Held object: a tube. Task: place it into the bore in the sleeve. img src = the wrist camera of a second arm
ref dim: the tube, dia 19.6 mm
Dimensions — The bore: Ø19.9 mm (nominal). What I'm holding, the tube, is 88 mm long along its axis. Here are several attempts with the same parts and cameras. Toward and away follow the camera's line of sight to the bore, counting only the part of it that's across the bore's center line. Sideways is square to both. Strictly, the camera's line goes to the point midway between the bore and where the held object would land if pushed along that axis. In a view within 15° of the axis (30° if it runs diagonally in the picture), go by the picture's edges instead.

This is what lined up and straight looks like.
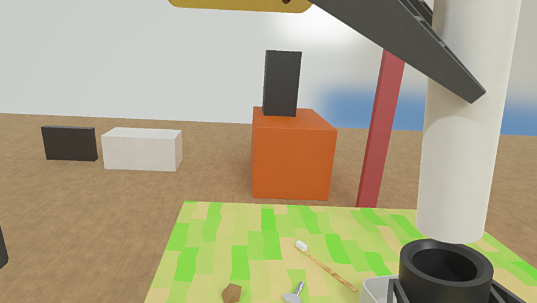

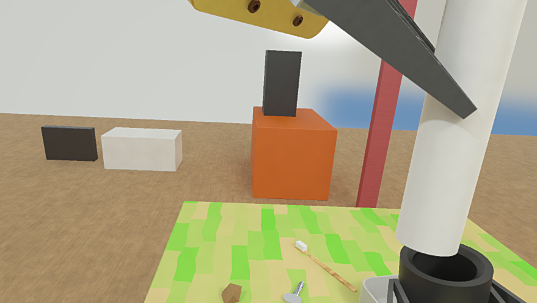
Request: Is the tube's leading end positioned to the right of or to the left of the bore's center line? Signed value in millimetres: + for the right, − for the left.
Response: -6.3

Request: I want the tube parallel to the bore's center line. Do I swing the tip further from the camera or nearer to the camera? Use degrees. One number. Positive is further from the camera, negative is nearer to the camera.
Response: 9.2

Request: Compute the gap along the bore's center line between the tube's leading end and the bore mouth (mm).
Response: 7.2

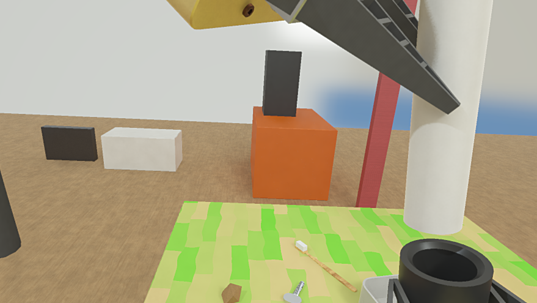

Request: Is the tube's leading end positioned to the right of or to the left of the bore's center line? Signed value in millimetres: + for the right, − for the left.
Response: -5.2

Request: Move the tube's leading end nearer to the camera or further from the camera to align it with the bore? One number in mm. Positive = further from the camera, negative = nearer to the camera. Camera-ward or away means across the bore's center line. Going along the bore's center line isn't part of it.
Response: -12.2

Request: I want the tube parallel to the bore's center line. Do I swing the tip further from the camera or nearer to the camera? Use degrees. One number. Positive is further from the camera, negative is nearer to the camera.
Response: 3.2

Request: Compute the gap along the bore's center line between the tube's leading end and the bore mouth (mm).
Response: 7.7

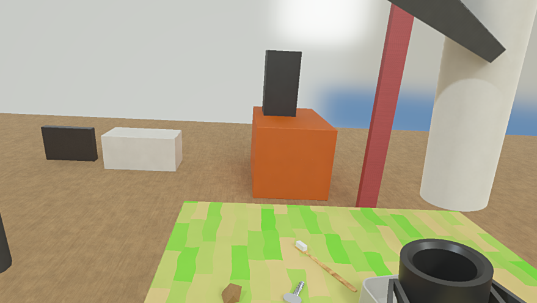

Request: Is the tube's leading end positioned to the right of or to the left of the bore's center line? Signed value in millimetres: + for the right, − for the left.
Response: 0.2

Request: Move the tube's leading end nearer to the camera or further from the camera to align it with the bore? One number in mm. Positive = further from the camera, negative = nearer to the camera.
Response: -3.6

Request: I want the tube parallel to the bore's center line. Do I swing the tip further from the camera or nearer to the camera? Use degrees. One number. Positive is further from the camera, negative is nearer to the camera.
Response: -1.1

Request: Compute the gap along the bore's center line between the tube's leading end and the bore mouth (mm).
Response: 22.8

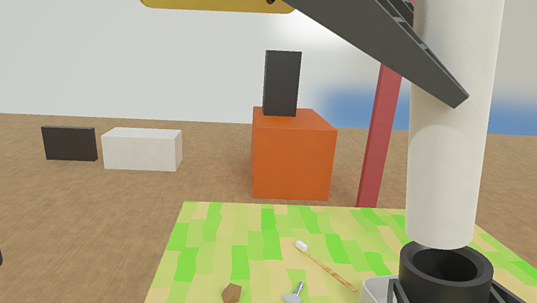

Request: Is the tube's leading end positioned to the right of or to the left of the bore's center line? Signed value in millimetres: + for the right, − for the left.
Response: -2.9

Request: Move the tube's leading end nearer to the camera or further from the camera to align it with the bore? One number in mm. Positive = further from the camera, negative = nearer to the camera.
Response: 4.0

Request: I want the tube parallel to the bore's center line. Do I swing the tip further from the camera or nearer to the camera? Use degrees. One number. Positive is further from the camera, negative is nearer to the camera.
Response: -3.4

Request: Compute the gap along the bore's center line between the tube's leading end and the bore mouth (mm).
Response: 12.9

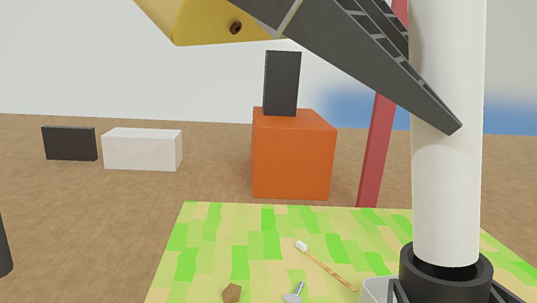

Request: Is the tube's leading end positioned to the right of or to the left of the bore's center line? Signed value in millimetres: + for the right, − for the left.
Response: -0.2

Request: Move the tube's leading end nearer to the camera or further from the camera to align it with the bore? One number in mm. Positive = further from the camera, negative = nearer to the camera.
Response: 0.0

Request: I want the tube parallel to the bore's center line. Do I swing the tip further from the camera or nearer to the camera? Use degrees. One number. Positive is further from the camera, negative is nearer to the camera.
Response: 3.9

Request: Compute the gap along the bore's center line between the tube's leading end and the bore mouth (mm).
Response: 3.2

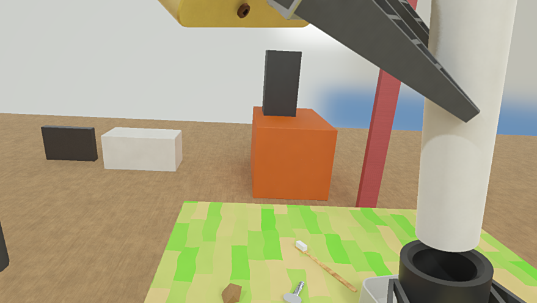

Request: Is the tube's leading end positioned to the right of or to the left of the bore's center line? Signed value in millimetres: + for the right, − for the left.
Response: -0.3

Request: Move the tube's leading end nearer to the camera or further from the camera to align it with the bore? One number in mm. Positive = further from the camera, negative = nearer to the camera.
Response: -4.8

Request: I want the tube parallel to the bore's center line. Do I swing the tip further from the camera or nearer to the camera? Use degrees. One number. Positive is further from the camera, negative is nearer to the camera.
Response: -2.4

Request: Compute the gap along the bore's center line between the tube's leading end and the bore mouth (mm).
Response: 7.1

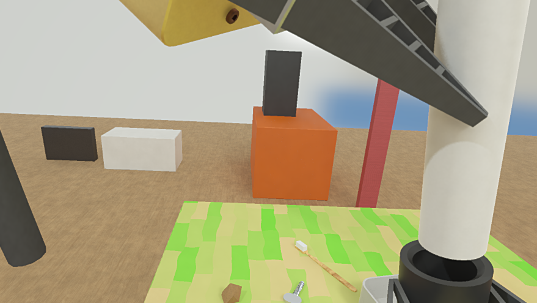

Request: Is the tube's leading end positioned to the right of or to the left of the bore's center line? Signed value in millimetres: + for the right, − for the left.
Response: 1.4

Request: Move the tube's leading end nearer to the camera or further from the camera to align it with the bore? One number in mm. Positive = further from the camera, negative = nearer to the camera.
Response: 2.7

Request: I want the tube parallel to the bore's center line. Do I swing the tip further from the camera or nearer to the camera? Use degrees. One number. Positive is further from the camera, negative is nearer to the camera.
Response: -0.8

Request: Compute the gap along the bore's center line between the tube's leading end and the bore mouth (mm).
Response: 9.0
